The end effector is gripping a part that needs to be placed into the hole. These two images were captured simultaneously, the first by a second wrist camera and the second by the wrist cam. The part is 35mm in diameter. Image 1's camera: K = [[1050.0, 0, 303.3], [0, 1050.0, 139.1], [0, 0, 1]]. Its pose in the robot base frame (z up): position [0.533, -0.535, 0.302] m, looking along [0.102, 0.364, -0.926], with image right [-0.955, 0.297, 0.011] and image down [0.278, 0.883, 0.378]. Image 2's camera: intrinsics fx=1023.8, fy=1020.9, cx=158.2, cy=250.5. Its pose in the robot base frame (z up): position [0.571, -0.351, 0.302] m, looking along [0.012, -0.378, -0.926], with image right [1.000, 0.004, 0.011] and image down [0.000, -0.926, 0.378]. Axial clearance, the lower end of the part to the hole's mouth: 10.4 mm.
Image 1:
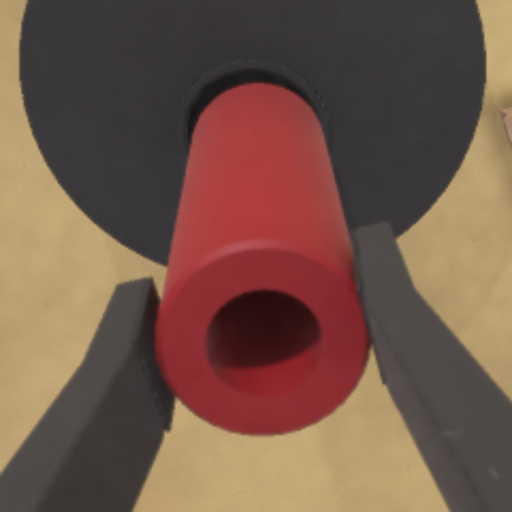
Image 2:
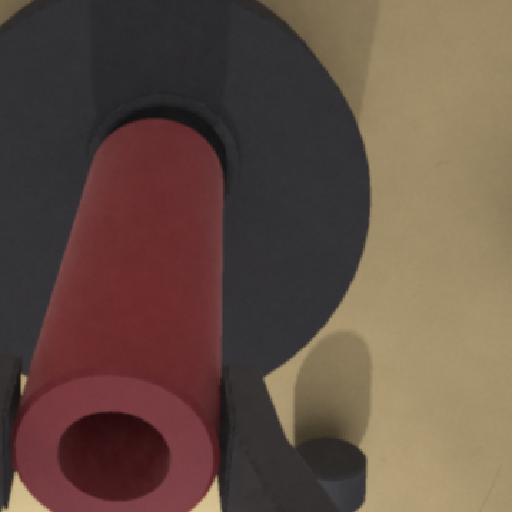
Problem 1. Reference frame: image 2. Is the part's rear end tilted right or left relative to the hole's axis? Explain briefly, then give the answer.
Tip at (156, 181)
50 mm back along its center line: (142, 273)
If it were straight, that would be at (158, 253)
The difference has a component of 17.1 px left
At about 4.58 px/mm, that's 17.1 / 4.58 = 3.7 mm
Its rear end leans asin(3.7 / 50) = 4° that way, so its tip points right
So: Left
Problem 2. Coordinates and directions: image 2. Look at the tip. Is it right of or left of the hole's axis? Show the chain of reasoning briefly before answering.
Tip at (156, 181), hole at (163, 170)
Gap along the axis ≈ 10.4 mm
Pushed straight in, it lands at (155, 169)
Its miss has a component of 7.3 px left
Scale that way ≈ 3.68 px/mm
Offset = 7.3 / 3.68 = 2.0 mm
So: Left
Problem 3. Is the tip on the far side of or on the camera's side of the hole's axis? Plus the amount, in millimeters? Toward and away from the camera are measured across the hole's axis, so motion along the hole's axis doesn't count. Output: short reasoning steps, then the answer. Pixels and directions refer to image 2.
Image 2: tip at (156, 181), hole at (163, 170)
Image 1: tip at (258, 147), hole at (252, 134)
Let g be the gap along the axis, d the offset away from image 2's camera, and s the offset to the right in image 2
s ≈ -2.0 mm
In image 2 it looks 2.8 mm out along the axis: 0.3 g + 0.95 d + 0.01 s = 2.8
In image 1 it looks 3.4 mm out along the axis: 0.38 g - 0.84 d + 0.4 s = 3.4
Solving: g = 10.4 mm, d = -0.3 mm
So: Camera's side, 0.3 mm
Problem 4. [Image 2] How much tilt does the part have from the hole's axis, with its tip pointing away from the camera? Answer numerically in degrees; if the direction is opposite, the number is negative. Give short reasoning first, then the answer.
If it were straight, the part would be seen about 18° from end-on
It's seen about 24° from end-on
Its rear end leans 24 - 18 = 6° away from the camera, so its tip points towards the camera
So: -6
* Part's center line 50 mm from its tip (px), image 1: (260, 211)
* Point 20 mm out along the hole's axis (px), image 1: (249, 163)
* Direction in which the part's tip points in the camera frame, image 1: [-0.05, -0.27, 0.96]
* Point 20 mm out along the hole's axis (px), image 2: (164, 194)
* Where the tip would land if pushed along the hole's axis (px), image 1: (259, 133)
